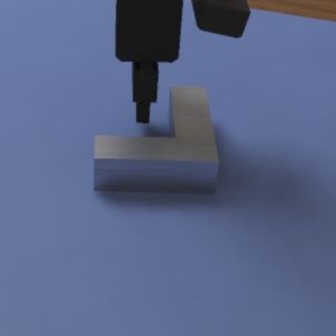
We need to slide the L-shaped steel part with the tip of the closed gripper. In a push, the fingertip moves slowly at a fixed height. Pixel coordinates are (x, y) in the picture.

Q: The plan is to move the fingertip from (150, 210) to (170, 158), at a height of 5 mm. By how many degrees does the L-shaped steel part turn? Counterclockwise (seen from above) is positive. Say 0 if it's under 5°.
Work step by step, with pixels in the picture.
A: In the picture, it goes mostly up.
The center of mass is at (171, 146). Projected to the push's height, it's at (170, 156).
The push's line passes through the center of mass.
Pushing up, through the center of mass, slides it with almost no turn.
Answer: 0
